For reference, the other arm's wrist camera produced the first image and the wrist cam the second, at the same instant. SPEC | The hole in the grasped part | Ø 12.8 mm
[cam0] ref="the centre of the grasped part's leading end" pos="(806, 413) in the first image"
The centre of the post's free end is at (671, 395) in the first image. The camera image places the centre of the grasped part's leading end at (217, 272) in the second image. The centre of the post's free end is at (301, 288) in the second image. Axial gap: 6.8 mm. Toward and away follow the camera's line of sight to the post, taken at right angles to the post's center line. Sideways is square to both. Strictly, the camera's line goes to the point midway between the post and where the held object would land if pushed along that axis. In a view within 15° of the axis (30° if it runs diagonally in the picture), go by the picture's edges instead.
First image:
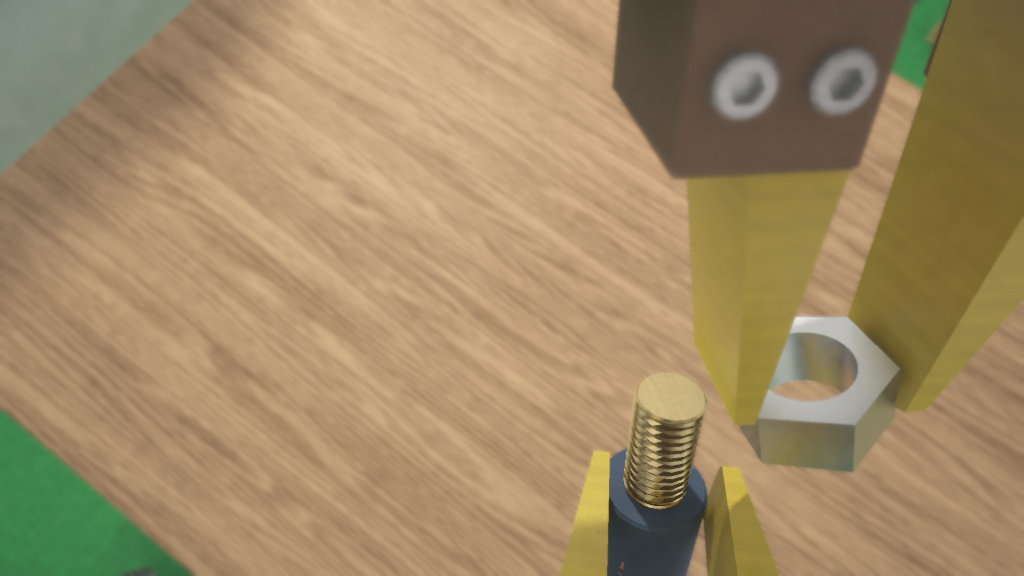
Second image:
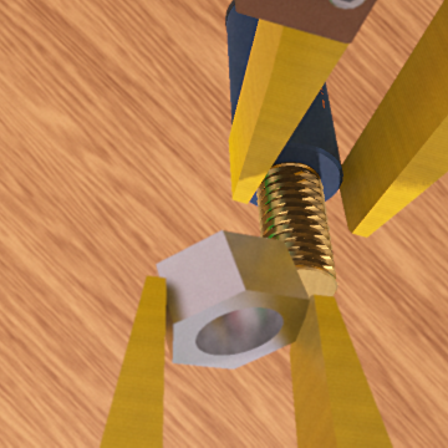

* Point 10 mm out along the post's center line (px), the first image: (679, 350)
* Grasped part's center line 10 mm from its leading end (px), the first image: (804, 366)
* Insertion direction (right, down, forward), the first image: [0.01, 0.81, 0.59]
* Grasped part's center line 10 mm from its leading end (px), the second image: (238, 331)
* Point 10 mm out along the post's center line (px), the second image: (307, 343)
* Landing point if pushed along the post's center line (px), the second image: (216, 235)
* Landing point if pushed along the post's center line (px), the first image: (794, 444)
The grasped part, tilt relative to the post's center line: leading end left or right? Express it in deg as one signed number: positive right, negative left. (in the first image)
13.8
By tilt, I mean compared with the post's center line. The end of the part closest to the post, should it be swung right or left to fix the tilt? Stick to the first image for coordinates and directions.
It should be swung left.
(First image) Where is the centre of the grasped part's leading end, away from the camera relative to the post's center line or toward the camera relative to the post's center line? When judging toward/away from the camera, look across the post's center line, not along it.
Toward
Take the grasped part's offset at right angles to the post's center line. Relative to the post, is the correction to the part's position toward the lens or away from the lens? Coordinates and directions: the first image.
Away from the lens
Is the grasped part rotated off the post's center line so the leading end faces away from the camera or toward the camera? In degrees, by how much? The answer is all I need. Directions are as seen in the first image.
8.4° away
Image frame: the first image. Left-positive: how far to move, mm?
19.4 mm
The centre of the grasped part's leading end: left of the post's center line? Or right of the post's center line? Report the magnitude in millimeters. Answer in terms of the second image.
12.7 mm left
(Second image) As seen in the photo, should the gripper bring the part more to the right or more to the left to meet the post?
It should bring it more to the right.
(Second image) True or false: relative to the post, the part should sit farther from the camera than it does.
True
